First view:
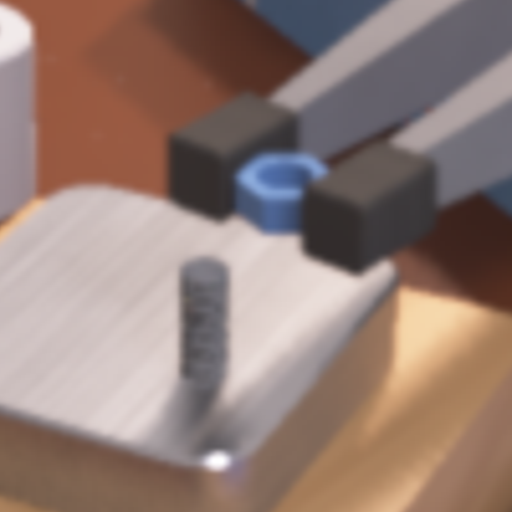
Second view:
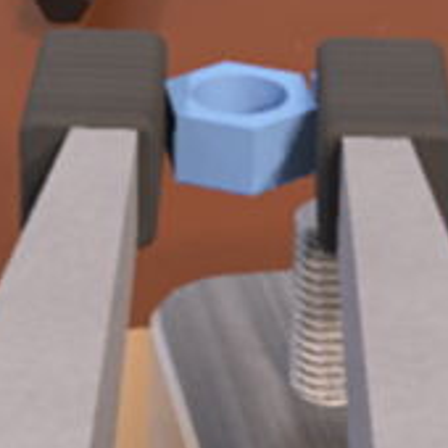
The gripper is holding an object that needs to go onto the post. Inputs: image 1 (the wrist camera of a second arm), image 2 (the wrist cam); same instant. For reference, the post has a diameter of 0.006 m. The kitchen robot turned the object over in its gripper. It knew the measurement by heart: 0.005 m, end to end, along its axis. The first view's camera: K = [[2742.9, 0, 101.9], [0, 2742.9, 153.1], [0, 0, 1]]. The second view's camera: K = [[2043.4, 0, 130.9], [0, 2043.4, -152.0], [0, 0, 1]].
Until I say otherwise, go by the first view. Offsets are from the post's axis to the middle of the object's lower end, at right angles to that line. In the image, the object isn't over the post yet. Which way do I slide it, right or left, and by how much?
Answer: Left, 9.1 mm
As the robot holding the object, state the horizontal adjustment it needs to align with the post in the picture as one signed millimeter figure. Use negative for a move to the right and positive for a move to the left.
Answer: +9.1 mm
